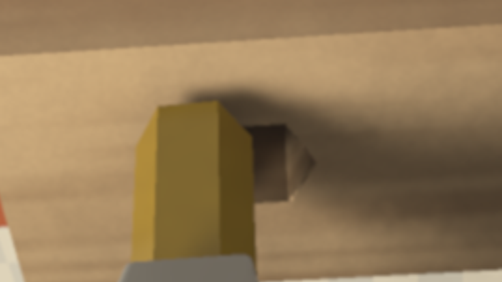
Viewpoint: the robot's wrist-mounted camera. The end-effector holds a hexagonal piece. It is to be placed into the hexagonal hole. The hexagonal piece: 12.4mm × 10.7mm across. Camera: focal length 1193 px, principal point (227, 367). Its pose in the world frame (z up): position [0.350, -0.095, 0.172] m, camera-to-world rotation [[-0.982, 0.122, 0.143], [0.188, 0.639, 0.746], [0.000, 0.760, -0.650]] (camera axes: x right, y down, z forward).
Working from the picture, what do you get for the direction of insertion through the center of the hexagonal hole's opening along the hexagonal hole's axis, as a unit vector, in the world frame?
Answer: [0.00, 0.00, -1.00]

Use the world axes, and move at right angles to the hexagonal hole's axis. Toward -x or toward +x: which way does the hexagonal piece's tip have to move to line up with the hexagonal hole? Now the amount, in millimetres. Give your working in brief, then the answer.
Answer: Move to the right ≈ 6.9 mm, along [-0.98, 0.19, 0.00]
Move further from the camera ≈ 5.6 mm, along [0.19, 0.98, 0.00]
x: 6.9 × -0.98 + 5.6 × 0.19 = -5.7 mm
Answer: 5.7 mm -x

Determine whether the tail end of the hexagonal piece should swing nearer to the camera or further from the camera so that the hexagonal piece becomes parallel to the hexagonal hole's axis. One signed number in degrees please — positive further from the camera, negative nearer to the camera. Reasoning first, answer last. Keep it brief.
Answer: If it were straight, the hexagonal piece would be seen about 39° from end-on
It's seen about 44° from end-on
Its tail end leans 44 - 39 = 5° further from the camera, so its leading end points nearer to the camera
Answer: -5

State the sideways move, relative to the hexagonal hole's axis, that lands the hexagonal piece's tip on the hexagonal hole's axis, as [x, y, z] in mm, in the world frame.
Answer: [-5.8, 6.8, 0.0]

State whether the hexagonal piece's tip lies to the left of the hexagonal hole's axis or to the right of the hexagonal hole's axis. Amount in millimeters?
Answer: 6.9 mm left

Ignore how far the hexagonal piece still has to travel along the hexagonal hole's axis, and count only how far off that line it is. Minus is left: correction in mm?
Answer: 6.9 mm

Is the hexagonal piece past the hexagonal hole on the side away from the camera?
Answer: No

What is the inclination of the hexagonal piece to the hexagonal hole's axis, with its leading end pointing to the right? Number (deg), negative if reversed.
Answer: -1

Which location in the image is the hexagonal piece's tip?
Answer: (193, 141)

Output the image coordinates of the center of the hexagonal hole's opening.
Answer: (257, 166)

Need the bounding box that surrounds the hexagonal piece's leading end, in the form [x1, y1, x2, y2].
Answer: [138, 101, 248, 179]

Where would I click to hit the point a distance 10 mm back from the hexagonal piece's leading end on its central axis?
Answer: (193, 211)

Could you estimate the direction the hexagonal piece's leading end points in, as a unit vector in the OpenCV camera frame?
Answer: [-0.01, -0.81, 0.58]

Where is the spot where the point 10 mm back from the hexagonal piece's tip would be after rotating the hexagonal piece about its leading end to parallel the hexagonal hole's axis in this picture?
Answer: (191, 205)
